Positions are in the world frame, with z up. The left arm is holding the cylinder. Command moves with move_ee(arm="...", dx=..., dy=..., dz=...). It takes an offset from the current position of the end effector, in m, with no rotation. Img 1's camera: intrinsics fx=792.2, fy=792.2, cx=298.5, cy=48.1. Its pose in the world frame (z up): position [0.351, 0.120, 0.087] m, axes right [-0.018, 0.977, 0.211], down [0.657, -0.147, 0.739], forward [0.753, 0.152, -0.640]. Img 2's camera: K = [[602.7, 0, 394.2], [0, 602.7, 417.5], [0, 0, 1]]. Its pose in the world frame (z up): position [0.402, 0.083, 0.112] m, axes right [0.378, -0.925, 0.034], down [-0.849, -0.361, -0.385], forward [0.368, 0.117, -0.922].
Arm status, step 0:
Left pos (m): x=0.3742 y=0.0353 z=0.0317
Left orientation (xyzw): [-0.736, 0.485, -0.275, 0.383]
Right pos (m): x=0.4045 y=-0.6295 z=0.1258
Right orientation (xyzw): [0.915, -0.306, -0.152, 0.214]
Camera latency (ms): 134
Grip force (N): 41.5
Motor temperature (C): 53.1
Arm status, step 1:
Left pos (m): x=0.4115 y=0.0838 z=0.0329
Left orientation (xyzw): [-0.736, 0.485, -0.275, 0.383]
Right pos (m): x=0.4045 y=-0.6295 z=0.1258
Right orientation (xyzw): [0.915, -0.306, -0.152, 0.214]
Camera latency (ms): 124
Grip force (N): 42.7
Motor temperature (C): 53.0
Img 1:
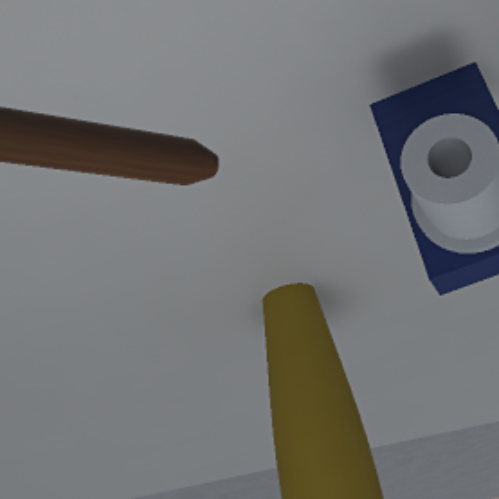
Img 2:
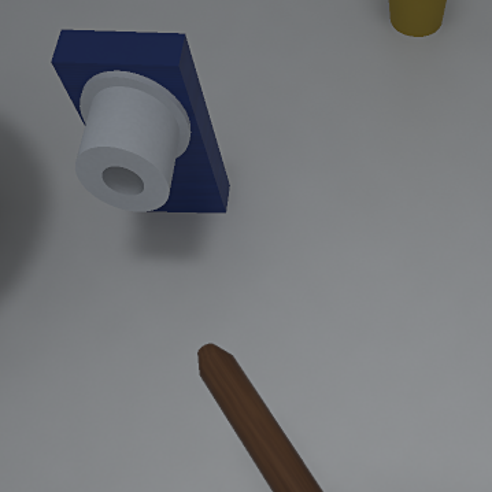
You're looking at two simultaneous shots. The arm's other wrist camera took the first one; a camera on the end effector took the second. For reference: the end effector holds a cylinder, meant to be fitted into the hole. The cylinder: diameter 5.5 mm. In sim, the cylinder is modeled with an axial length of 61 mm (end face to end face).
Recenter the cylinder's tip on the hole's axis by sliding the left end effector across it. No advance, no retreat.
move_ee(arm="left", dx=-0.0096, dy=0.0235, dz=-0.0147)
